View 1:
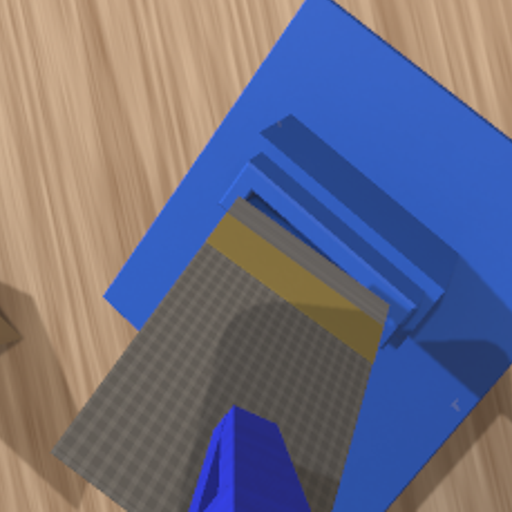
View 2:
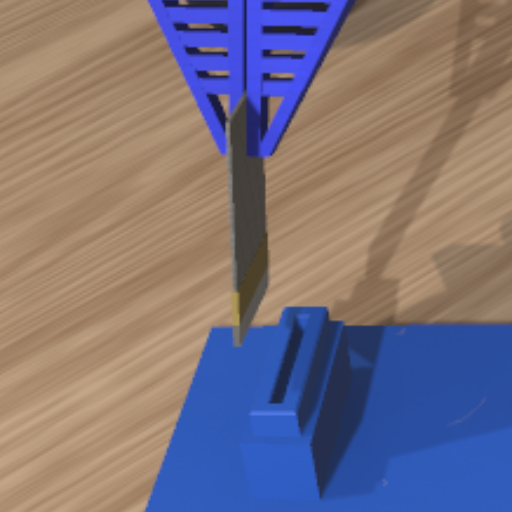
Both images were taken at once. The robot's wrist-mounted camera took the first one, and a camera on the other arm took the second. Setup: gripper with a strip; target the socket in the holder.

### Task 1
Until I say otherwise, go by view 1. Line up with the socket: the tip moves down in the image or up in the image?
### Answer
down
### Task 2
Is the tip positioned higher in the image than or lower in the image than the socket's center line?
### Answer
higher
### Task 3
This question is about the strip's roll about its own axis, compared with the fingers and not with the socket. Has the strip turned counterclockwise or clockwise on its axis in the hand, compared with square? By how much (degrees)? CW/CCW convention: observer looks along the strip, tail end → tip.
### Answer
0 degrees
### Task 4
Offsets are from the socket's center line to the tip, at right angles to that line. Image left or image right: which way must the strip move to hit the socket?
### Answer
Image left
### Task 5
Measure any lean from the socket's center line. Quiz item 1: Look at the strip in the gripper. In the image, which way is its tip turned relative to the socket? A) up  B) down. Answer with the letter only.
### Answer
A
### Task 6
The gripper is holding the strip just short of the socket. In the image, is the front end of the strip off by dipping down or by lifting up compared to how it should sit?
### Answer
up
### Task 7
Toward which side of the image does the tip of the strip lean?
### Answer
Left
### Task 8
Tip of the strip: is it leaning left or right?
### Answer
Left.
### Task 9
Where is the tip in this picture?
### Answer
[311, 253]
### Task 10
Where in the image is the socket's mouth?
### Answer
[312, 254]
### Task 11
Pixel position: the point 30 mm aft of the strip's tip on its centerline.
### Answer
[215, 451]
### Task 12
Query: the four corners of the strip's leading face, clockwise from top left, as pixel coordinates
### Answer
[238, 195], [389, 305], [384, 311], [234, 202]
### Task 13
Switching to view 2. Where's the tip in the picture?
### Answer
[251, 314]
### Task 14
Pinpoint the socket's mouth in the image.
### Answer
[289, 357]
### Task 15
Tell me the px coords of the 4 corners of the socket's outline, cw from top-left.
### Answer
[296, 315], [308, 315], [282, 401], [269, 401]
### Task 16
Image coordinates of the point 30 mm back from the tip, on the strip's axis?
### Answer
[246, 145]
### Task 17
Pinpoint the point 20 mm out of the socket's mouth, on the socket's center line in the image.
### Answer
[271, 260]
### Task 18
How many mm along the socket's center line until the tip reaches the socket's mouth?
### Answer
9.0 mm
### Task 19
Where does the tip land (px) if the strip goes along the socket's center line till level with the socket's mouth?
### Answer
[260, 357]
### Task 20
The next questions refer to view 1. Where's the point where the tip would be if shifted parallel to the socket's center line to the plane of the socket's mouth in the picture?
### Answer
[334, 226]
